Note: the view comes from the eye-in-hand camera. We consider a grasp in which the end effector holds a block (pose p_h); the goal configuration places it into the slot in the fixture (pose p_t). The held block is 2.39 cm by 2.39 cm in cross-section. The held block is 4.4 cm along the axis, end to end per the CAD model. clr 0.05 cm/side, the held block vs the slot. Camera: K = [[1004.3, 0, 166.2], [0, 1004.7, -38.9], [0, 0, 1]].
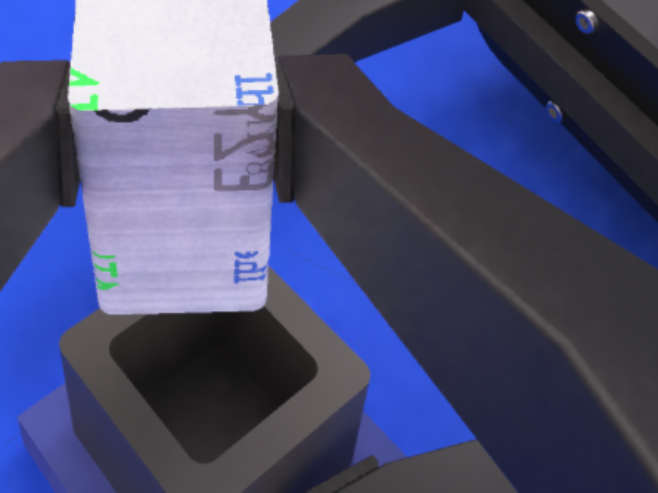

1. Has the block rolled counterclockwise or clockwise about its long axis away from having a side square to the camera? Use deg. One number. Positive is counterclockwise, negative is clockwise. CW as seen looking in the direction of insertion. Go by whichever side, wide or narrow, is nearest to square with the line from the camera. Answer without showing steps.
-1

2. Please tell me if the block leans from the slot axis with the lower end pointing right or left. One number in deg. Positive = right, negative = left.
+1

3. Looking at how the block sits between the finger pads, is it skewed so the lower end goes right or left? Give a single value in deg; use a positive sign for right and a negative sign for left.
+1

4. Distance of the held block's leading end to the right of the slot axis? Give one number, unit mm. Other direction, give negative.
-4.8

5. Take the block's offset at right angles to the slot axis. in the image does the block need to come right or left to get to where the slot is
right

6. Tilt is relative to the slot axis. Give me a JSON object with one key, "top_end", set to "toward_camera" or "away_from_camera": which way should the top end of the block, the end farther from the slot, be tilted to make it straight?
{"top_end": "away_from_camera"}

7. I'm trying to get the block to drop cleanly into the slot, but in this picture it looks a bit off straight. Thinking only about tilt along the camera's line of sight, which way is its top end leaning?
Toward the camera

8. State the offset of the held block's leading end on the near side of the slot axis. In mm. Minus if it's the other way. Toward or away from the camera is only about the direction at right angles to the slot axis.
-6.5

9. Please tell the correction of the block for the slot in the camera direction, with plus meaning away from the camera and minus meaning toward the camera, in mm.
-6.5 mm

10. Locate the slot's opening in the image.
(212, 357)

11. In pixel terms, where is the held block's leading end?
(180, 239)

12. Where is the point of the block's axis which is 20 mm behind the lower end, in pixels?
(177, 155)

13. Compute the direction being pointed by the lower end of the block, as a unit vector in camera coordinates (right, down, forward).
[0.03, 0.76, 0.65]

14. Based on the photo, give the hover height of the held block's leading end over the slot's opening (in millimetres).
22.1

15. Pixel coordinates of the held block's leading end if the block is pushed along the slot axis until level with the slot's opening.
(182, 320)
